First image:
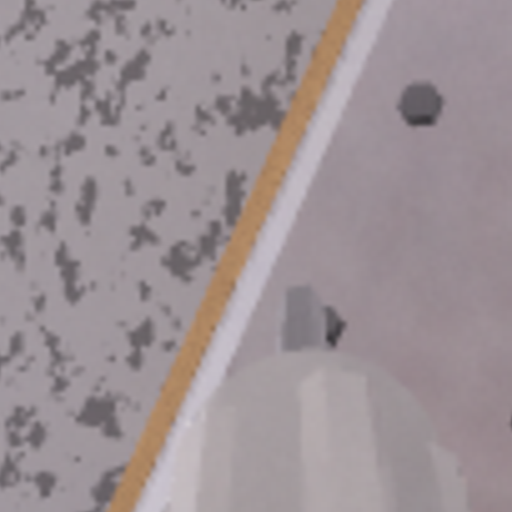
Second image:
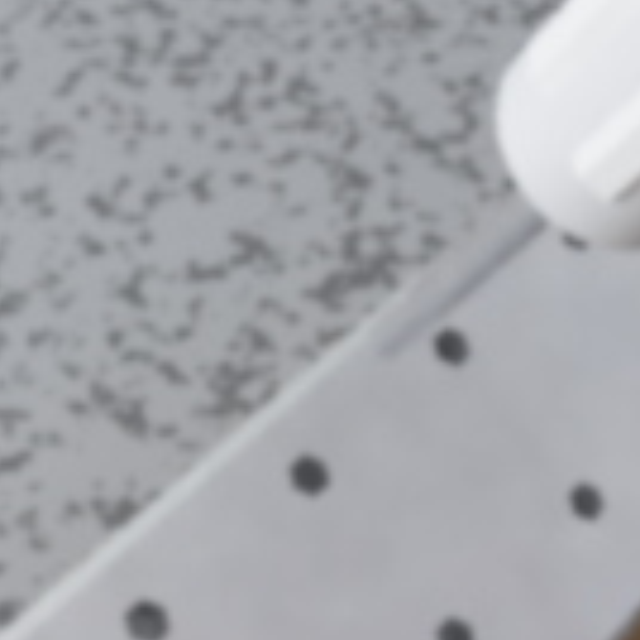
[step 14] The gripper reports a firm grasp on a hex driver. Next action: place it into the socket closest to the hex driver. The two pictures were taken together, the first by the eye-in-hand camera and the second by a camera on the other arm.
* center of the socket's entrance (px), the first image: x=320, y=327
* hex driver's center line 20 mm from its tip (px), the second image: x=474, y=259
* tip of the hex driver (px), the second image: x=385, y=340
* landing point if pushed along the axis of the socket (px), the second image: x=314, y=405

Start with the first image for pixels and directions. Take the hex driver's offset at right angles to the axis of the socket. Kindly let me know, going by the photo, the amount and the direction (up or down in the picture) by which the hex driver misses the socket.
Up, 7.3 mm

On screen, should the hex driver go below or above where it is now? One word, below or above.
below
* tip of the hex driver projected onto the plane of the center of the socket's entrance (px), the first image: x=297, y=251
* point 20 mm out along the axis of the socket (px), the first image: x=326, y=393
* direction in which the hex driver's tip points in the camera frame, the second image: [-0.47, 0.27, 0.84]
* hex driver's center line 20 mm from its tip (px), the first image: x=304, y=377
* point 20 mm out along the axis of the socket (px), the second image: x=383, y=414
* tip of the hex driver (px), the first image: x=300, y=306
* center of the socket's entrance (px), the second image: x=309, y=475
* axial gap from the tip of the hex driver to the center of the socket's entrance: 19.4 mm
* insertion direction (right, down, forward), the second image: [-0.47, 0.27, 0.84]

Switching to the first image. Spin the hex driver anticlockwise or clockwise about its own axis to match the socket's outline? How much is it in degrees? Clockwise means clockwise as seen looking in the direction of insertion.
Can't tell exactly from this view: somewhere between 10° clockwise and 18° anticlockwise. I'd look again from closer, or from another side.
